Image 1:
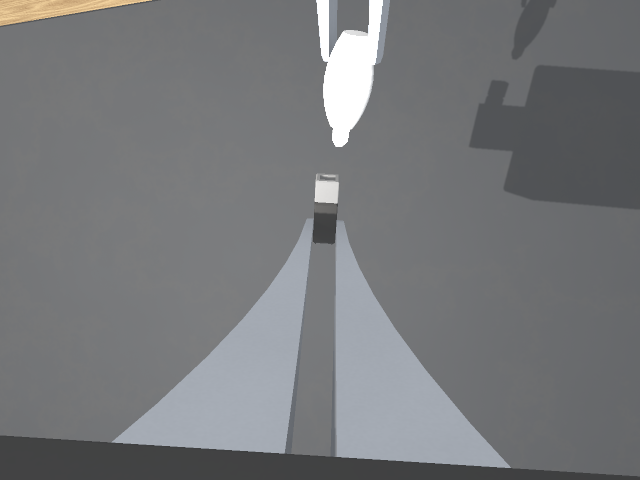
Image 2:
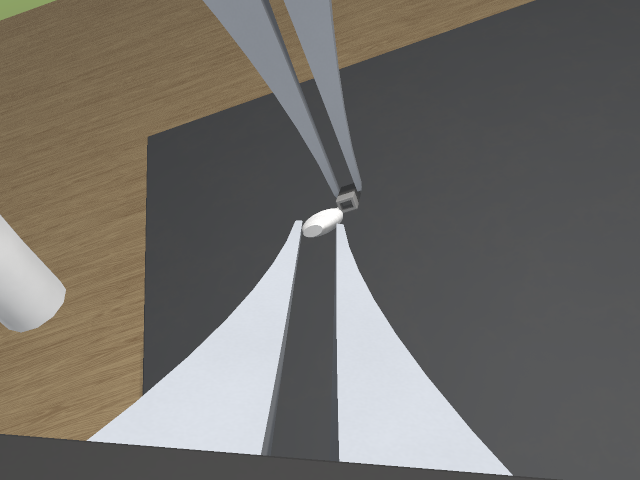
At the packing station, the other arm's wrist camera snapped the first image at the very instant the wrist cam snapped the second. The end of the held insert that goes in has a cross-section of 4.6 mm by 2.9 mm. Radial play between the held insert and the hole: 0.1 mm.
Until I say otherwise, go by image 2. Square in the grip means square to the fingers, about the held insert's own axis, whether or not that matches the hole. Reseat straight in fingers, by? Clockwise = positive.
+25°
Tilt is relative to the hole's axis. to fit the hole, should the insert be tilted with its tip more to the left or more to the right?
left
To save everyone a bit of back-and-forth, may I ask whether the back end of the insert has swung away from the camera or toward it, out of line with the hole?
Toward
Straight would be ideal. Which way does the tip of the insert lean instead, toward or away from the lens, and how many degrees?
Away from the lens, 4°
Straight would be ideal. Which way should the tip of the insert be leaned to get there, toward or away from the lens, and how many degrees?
Toward the lens, 4°
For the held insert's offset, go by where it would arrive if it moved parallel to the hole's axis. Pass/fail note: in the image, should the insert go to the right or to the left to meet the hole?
To the right
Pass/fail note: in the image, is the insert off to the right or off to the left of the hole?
Off to the left
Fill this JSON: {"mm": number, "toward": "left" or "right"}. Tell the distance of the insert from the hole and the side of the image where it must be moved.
{"mm": 3.3, "toward": "right"}
